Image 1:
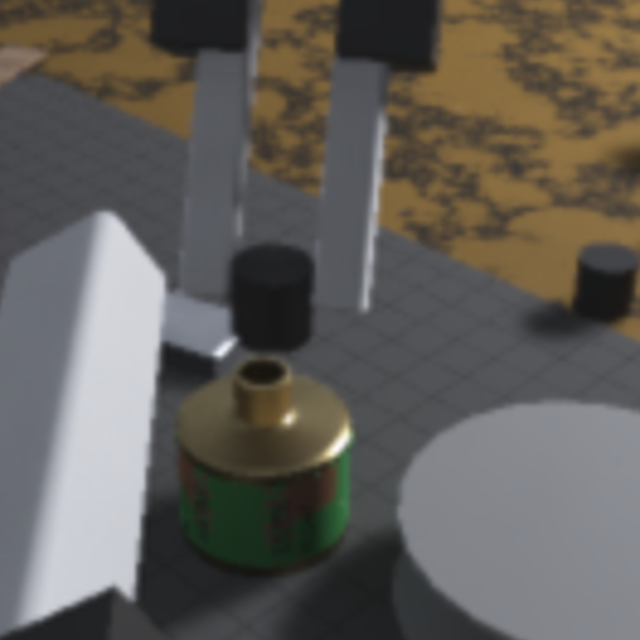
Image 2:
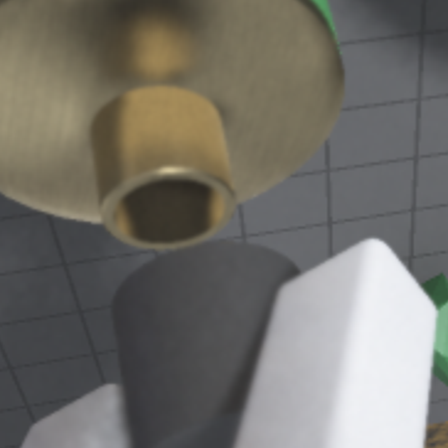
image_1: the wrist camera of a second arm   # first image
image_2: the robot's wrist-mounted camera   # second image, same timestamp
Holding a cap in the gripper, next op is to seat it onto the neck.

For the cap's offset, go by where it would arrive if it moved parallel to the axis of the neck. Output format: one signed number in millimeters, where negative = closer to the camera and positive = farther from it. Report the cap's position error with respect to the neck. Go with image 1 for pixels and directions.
-1.1
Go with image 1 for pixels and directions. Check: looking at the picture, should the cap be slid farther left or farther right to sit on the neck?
Farther left
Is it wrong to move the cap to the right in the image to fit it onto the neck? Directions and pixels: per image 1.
Yes
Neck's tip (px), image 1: (262, 372)
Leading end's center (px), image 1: (271, 332)
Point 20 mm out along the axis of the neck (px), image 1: (261, 306)
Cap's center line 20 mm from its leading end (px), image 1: (272, 264)
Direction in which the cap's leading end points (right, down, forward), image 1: [-0.01, 0.85, 0.52]
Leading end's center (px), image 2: (208, 297)
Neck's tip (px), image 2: (169, 212)
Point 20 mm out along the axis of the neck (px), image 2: (195, 362)
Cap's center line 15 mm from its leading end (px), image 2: (232, 416)
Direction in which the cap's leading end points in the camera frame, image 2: [-0.28, -0.82, 0.49]
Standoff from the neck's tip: 12.8 mm
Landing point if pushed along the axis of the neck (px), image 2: (192, 202)
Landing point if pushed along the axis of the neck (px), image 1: (272, 374)
